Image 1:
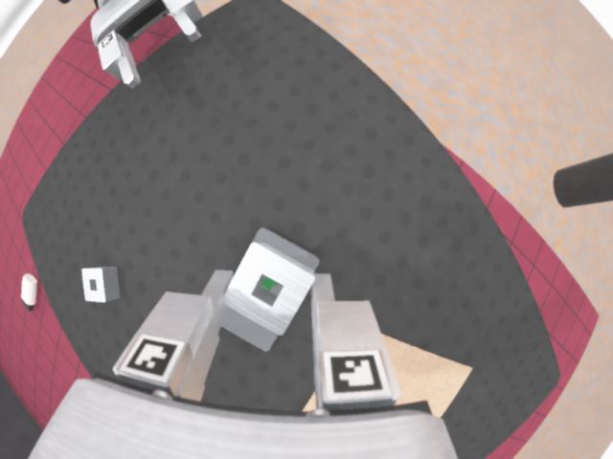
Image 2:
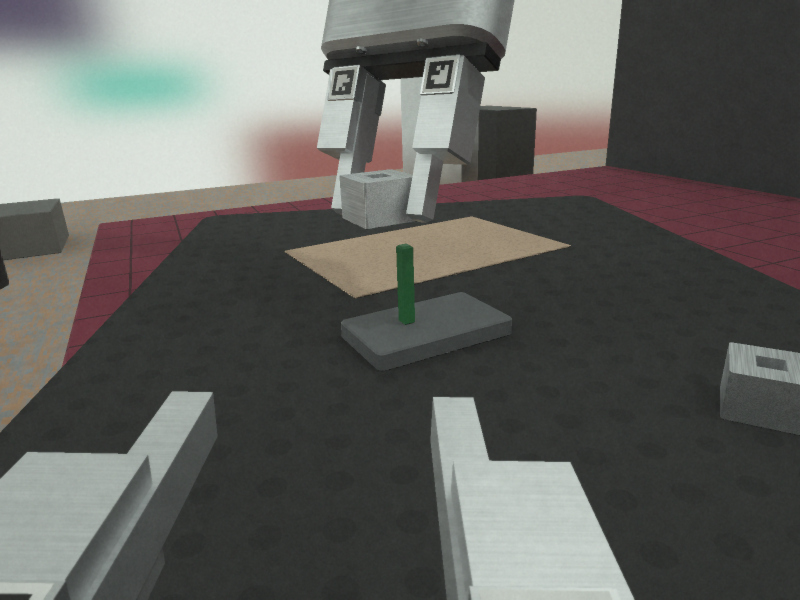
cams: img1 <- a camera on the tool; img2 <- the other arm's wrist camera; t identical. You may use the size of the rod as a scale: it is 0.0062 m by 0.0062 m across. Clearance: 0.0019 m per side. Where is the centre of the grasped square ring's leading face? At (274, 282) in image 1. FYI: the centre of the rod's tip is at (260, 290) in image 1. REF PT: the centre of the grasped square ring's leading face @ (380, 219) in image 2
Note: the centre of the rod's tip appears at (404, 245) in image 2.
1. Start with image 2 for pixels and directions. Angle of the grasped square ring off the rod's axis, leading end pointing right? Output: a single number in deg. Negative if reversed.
0.1
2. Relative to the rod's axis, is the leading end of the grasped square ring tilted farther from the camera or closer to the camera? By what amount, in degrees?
0.1° closer
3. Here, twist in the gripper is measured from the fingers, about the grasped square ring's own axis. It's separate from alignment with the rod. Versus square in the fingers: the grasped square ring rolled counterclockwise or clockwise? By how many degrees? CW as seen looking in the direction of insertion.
27.5° clockwise
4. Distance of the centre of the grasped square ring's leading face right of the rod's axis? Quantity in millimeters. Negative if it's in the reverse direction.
-11
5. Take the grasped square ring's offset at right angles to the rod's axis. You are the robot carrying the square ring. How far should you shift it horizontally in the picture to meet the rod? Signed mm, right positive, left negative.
+11 mm
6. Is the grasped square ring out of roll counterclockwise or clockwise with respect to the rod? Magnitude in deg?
0.0°
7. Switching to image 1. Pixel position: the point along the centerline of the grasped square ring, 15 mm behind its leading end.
(269, 287)
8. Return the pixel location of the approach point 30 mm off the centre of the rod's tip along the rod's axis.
(247, 303)
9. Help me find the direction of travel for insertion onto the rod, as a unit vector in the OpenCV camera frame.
[0.02, 0.05, 1.00]
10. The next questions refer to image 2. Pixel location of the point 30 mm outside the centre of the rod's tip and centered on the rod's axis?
(402, 183)
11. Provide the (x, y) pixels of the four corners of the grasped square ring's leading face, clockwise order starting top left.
(341, 218), (392, 210), (420, 220), (366, 229)
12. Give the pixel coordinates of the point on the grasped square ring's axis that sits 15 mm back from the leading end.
(378, 188)
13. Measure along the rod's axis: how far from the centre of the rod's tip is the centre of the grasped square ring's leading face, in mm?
13 mm
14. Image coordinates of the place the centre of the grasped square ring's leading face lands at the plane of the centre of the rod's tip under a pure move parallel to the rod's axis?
(381, 246)
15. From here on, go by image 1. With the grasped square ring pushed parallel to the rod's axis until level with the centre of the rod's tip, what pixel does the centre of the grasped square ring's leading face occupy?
(277, 278)
